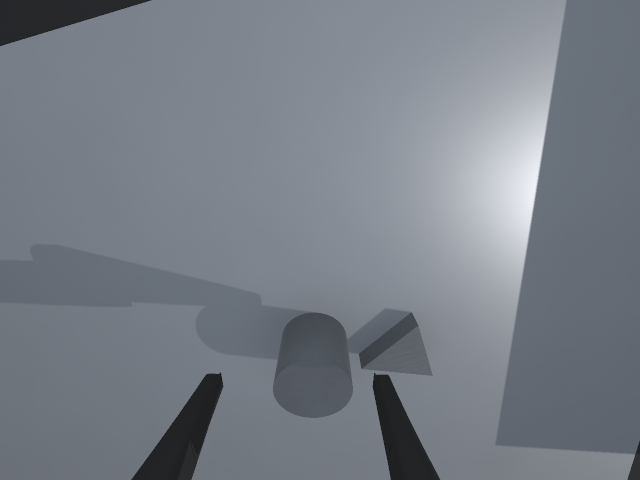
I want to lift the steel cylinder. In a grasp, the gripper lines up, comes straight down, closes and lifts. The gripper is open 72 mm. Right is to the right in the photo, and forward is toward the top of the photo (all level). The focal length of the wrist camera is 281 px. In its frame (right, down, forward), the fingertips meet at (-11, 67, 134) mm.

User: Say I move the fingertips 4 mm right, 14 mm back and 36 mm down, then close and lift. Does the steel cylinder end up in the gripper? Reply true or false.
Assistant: true
